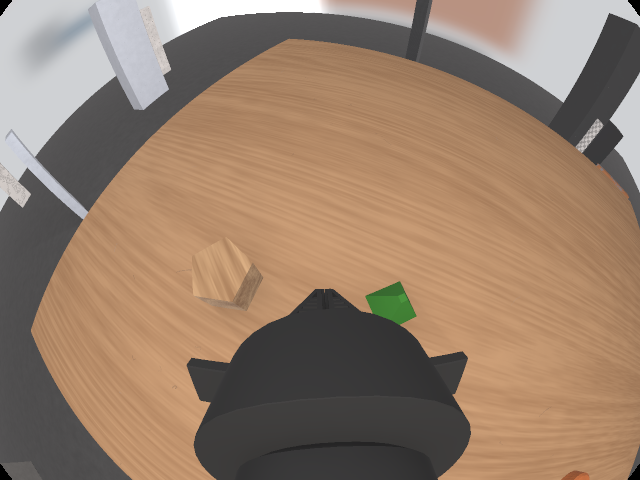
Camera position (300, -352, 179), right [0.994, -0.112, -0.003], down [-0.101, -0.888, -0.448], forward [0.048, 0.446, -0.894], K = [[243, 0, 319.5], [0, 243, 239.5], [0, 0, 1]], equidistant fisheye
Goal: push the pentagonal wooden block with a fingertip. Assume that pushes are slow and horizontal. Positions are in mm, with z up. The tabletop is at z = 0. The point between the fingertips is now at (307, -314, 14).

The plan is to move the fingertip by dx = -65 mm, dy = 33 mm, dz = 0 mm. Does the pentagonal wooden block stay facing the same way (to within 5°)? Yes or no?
No
